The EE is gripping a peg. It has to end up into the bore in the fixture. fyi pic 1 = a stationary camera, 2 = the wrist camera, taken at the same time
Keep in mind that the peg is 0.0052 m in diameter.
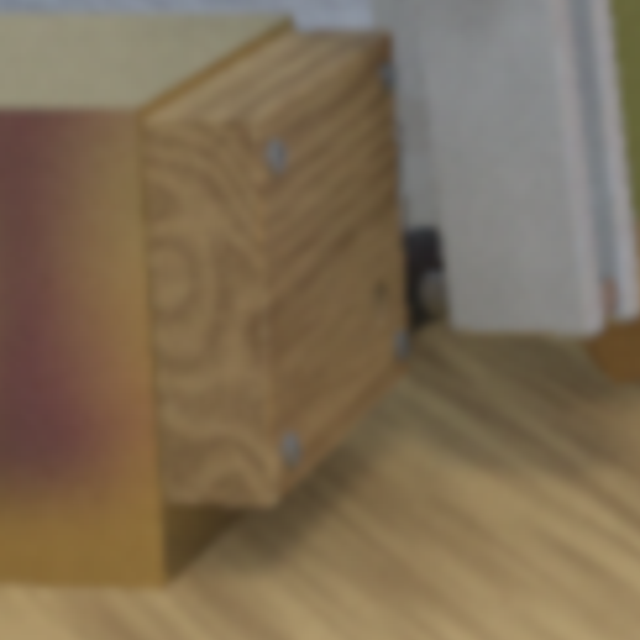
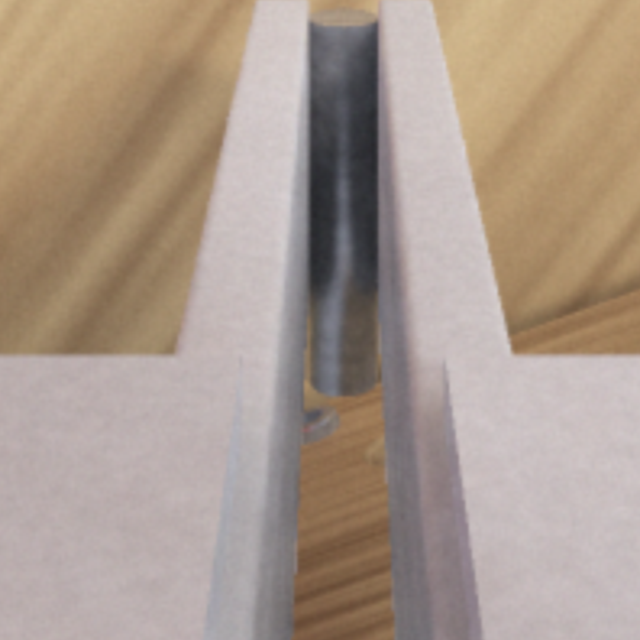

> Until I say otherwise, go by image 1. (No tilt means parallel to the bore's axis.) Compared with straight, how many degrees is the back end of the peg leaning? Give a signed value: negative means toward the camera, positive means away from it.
-21.1°
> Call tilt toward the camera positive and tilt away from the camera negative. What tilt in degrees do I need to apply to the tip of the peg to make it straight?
+21.1°
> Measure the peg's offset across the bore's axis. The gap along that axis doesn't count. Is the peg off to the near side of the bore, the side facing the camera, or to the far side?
far
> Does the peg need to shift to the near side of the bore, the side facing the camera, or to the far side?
near
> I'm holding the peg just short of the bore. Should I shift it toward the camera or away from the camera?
I should shift it toward the camera.
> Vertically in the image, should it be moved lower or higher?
Lower
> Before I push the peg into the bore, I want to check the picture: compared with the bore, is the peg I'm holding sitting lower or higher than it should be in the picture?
higher
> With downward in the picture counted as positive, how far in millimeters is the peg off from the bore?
-2 mm
